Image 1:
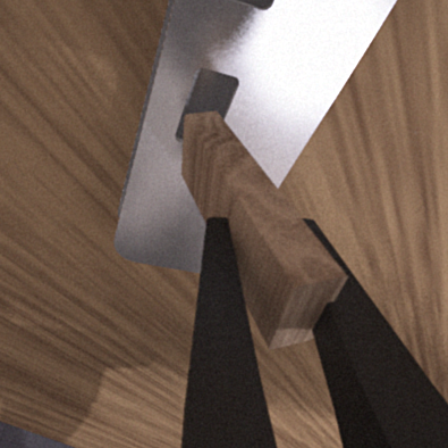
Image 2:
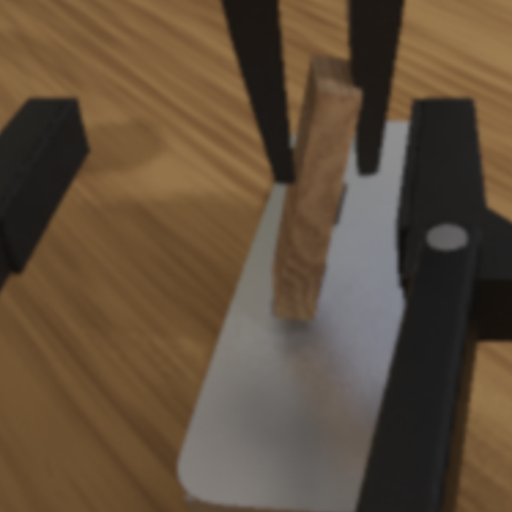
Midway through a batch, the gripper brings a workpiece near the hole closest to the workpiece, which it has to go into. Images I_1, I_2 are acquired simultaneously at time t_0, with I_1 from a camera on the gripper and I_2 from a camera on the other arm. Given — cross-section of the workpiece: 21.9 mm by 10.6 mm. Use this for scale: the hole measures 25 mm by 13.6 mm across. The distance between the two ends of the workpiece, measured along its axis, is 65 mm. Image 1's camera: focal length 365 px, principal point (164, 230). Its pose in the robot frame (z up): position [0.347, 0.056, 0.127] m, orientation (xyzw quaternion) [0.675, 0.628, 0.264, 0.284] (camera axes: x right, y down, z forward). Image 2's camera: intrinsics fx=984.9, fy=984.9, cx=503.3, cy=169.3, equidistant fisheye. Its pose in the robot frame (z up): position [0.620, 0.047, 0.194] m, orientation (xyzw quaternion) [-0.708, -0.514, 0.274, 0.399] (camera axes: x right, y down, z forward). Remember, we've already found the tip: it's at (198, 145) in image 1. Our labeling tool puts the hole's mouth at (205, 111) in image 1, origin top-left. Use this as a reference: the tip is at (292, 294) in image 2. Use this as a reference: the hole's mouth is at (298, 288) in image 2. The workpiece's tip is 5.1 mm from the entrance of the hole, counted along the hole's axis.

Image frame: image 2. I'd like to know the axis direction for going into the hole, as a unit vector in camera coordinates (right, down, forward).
[-0.02, 0.85, 0.53]
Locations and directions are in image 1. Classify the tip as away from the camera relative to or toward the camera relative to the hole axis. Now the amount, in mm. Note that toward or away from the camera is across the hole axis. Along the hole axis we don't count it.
Away, 8.3 mm
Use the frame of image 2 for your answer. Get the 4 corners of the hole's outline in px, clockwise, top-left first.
(283, 260), (328, 261), (314, 318), (265, 315)
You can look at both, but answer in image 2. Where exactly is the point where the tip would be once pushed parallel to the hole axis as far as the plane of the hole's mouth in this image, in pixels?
(294, 308)
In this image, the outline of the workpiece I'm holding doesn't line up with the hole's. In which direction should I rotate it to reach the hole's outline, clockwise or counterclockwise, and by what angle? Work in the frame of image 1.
Clockwise, 14°.
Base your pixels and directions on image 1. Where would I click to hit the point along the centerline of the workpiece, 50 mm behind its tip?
(269, 259)
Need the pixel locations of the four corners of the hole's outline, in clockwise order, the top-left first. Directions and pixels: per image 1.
(197, 66), (241, 78), (211, 149), (173, 140)
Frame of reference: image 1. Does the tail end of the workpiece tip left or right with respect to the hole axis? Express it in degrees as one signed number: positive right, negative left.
15
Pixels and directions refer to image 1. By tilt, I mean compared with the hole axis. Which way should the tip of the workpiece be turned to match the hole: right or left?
Right
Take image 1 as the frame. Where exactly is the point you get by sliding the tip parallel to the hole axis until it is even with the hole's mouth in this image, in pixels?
(197, 136)
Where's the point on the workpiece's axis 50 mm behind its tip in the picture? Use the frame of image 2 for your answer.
(324, 130)
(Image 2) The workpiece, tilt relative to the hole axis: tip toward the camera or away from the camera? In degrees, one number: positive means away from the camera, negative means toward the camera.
-2
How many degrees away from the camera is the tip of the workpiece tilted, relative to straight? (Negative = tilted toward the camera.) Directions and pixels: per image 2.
-2°
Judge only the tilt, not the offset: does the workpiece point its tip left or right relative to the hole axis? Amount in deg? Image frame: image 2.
Left, 15°
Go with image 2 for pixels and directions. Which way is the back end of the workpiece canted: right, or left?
It's canted right.
